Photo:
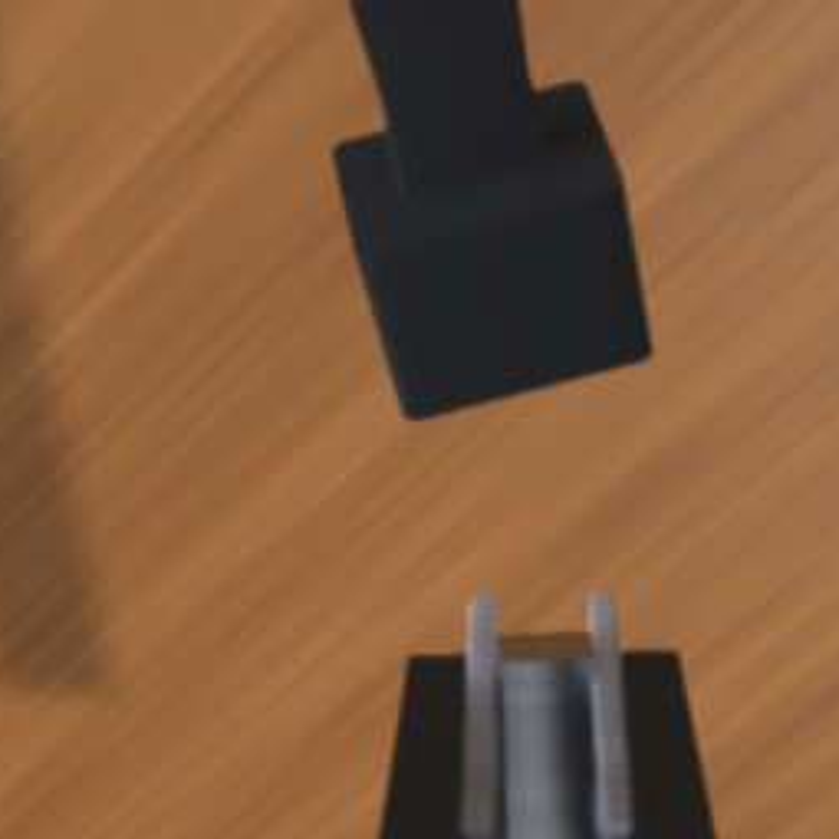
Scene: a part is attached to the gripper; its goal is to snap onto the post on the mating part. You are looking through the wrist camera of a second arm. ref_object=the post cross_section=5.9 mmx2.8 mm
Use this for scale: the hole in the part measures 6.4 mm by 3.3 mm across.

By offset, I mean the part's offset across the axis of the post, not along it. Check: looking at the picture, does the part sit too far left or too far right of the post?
Too far left
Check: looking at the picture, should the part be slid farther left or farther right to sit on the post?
Farther right
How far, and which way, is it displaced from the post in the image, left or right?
1.7 mm left
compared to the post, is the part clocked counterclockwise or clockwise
counterclockwise
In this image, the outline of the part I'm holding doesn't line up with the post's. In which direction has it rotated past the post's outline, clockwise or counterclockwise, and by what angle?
Counterclockwise, 6°.
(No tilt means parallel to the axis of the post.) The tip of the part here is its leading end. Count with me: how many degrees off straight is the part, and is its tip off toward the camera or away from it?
8 degrees, away from the camera.
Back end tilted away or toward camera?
toward
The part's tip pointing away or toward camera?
away
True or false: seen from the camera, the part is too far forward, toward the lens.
False
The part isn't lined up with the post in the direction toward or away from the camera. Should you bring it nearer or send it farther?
Nearer
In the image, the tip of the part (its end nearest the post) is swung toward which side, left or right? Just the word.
right
